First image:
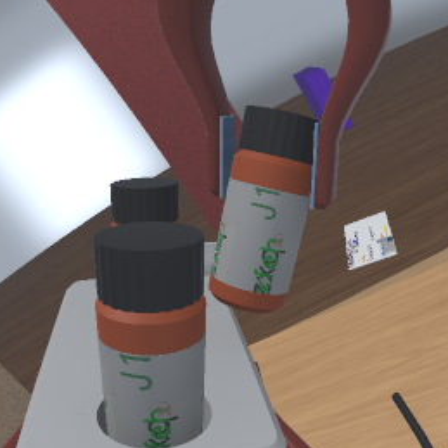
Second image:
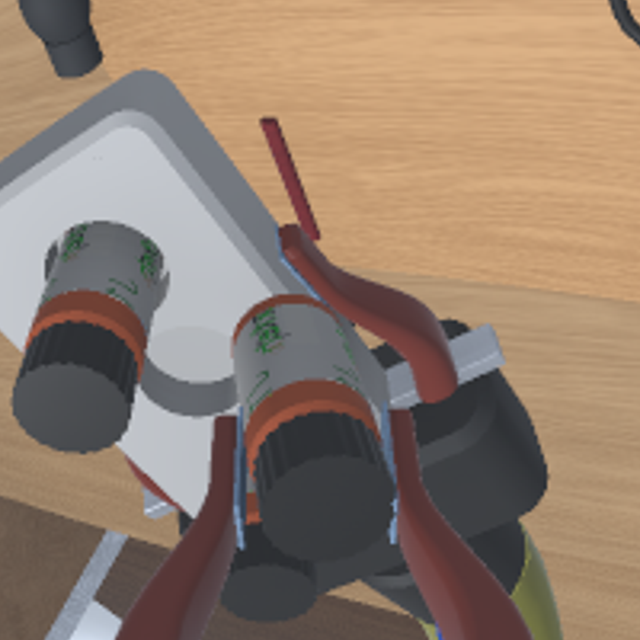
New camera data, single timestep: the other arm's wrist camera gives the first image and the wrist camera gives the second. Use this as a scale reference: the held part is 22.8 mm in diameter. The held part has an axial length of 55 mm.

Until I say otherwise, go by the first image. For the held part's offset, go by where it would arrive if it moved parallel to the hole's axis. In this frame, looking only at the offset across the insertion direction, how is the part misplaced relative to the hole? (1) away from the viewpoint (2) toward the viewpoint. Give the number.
1

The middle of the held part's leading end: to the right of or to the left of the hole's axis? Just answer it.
Right

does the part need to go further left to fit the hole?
yes

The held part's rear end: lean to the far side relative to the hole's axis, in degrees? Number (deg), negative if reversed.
+5

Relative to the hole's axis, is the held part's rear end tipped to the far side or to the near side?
Far side

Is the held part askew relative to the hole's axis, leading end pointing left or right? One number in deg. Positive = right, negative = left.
-10

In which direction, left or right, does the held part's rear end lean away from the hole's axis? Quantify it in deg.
Right, 10°
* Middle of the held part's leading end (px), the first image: [244, 300]
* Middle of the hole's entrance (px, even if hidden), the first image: [150, 346]
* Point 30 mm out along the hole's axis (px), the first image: [147, 246]
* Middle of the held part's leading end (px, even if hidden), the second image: [286, 339]
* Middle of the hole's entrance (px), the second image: [193, 373]
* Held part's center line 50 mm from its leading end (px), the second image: [325, 492]
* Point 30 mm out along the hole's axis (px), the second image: [182, 468]
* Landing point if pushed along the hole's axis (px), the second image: [286, 306]
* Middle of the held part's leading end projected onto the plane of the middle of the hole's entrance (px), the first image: [242, 336]

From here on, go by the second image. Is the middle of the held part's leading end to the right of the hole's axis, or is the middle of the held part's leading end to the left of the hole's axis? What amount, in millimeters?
Right, 19.5 mm

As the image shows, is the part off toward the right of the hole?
Yes

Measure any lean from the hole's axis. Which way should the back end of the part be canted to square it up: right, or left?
It should be canted left.

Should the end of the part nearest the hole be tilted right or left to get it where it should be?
right
